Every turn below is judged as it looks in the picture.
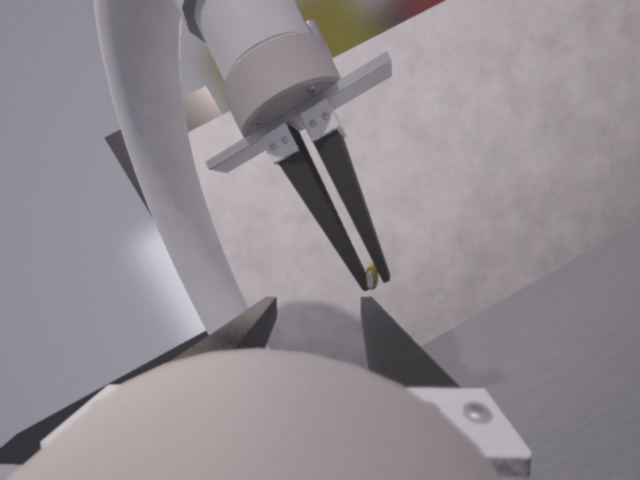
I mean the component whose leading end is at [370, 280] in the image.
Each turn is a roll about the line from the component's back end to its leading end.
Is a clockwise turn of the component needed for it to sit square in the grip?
no
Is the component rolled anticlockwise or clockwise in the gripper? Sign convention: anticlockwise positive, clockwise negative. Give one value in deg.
-22
